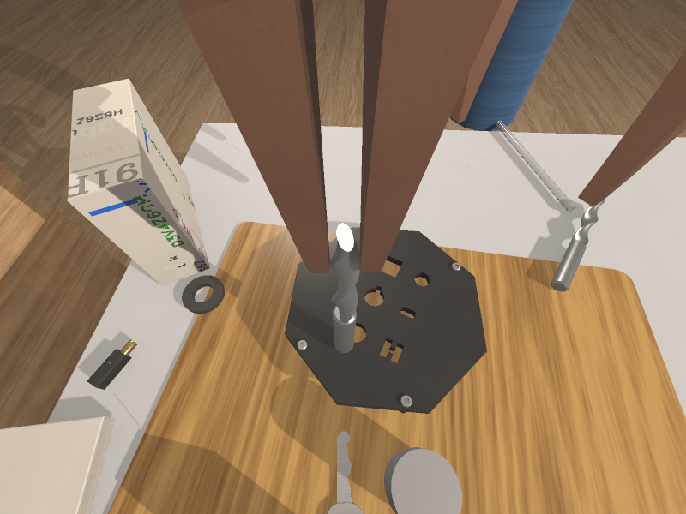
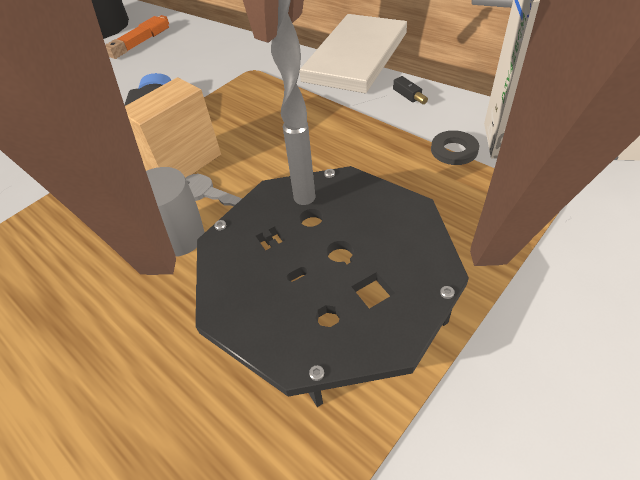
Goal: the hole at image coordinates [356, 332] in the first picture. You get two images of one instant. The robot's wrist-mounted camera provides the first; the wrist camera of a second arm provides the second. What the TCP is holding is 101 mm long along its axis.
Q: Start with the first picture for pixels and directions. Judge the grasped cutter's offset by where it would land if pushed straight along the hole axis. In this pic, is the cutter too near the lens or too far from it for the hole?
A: Too near
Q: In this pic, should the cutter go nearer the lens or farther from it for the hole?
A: Farther
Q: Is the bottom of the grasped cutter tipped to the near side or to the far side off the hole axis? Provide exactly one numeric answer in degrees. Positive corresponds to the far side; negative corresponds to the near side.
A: -1
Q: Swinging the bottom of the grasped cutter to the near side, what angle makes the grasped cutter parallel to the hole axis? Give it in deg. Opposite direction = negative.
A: -1
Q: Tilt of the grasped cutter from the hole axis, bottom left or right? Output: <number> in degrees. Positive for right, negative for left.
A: -1
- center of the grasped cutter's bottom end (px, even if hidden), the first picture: [344, 343]
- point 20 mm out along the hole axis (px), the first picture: [357, 320]
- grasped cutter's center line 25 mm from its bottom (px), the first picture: [344, 328]
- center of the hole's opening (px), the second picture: [311, 217]
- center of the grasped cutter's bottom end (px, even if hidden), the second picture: [304, 198]
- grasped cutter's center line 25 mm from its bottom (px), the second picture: [299, 160]
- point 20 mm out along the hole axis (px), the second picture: [307, 187]
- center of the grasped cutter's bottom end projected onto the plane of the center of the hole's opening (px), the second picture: [305, 203]
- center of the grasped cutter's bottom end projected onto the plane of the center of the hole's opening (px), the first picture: [344, 345]
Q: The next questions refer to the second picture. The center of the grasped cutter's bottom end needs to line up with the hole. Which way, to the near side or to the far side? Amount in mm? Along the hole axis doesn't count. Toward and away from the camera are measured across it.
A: 10 mm to the near side
